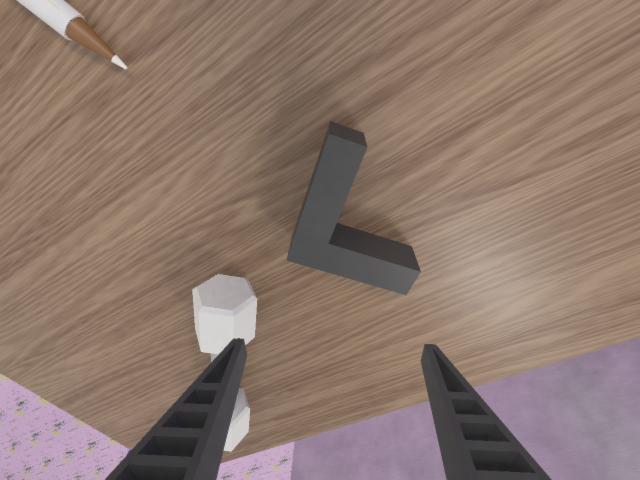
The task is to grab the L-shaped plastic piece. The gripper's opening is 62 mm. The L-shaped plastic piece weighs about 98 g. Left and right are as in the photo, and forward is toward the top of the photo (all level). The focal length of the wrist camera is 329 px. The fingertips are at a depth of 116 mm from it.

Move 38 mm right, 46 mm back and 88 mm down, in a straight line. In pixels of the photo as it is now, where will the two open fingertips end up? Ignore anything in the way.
(344, 288) and (440, 290)

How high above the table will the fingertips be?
45 mm

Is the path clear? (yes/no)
yes

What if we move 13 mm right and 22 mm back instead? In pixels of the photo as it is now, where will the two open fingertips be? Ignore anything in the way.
(285, 386) and (447, 392)

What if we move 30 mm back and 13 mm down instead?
(261, 370) and (404, 375)

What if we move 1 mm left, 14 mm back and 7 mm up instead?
(242, 388) and (417, 395)

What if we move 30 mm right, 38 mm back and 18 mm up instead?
(327, 461) and (501, 469)

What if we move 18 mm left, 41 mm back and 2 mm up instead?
(212, 417) and (362, 423)

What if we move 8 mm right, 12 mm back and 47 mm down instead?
(286, 288) and (413, 291)

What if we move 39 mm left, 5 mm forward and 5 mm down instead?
(142, 322) and (311, 327)

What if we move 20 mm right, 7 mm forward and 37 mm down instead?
(309, 270) and (453, 273)
